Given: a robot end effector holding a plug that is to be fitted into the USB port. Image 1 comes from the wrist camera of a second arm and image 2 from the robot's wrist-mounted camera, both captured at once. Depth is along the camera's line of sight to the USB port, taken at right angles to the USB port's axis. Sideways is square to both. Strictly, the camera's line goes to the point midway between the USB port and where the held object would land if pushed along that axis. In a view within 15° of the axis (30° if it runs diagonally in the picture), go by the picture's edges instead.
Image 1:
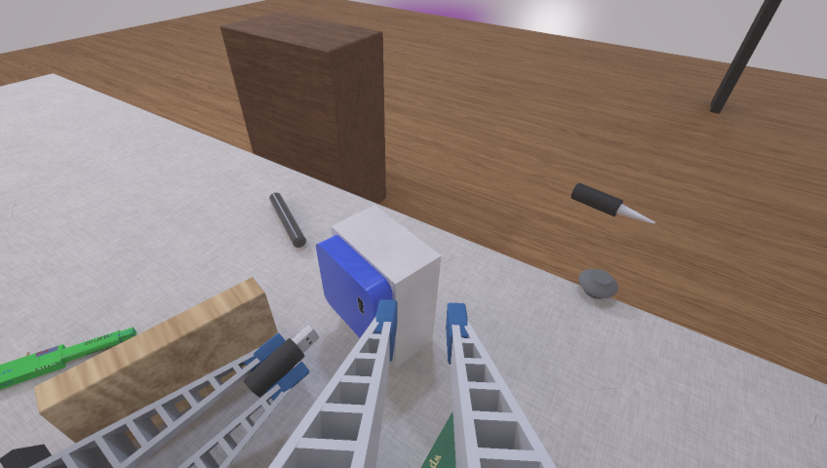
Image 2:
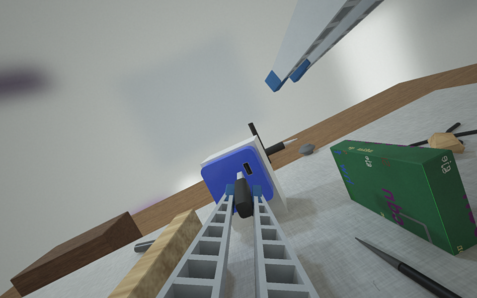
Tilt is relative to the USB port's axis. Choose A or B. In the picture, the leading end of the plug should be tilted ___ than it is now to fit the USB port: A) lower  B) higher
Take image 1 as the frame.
A
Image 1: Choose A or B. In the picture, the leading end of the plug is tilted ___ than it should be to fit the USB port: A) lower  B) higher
B
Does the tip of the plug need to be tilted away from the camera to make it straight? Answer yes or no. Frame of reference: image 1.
yes
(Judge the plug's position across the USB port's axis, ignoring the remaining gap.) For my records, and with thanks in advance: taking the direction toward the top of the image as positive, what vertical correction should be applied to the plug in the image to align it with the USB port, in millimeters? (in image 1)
-2 mm
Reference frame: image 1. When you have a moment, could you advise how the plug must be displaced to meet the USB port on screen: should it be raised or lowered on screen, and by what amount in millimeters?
Lowered, 2 mm
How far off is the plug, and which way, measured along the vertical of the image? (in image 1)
2 mm toward the top
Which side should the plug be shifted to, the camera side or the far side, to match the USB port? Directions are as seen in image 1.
The far side, 2 mm.
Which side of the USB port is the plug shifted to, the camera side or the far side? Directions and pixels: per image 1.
The camera side, 2 mm.
